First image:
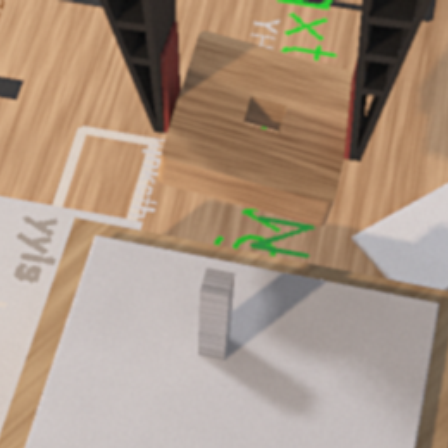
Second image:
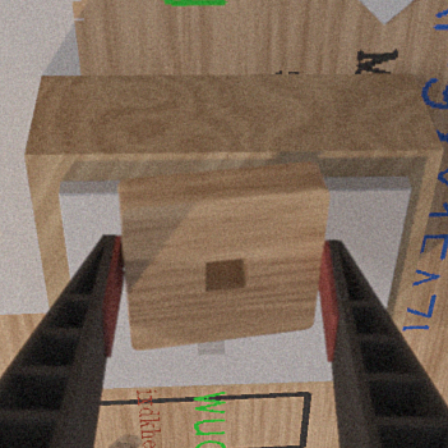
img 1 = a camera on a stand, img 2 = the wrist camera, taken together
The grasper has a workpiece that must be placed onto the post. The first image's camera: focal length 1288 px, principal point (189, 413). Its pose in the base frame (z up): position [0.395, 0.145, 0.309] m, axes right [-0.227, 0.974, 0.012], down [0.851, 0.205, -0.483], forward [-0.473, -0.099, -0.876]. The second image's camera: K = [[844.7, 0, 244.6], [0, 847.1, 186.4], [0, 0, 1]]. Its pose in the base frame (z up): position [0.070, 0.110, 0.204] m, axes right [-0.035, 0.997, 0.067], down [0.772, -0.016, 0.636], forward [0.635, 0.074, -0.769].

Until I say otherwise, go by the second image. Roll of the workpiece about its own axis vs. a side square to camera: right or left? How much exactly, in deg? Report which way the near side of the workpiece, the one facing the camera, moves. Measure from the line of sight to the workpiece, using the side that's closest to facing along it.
right, 11°
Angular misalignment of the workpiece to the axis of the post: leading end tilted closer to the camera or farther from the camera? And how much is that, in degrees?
0°
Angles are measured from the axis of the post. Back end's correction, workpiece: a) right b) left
b
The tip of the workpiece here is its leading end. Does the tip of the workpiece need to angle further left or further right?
Further right
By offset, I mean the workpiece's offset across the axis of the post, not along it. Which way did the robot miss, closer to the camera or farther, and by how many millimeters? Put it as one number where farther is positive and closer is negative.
-38.5 mm
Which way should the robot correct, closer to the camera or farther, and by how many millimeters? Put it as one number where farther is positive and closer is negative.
+38.5 mm
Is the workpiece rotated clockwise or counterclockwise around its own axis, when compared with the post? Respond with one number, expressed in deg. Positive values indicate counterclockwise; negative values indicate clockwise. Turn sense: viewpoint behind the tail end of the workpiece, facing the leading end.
0
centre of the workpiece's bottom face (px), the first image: (257, 140)
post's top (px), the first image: (217, 281)
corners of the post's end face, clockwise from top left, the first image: (206, 267), (234, 273), (228, 296), (199, 290)
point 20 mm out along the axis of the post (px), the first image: (220, 227)
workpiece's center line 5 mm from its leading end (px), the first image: (261, 126)
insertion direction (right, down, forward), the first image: [-0.01, 0.48, 0.88]
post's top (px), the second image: (211, 345)
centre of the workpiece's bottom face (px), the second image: (218, 243)
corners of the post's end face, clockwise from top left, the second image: (197, 337), (224, 336), (224, 354), (197, 355)
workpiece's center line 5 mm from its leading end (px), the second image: (222, 260)
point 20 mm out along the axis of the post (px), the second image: (214, 414)
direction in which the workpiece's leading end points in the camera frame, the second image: [-0.19, -0.63, 0.76]
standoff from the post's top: 4.7 mm
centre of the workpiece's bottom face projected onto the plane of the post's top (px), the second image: (217, 228)
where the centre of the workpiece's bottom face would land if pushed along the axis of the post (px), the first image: (256, 153)
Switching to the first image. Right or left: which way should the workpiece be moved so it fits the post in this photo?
left
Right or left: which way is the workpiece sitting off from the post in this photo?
right
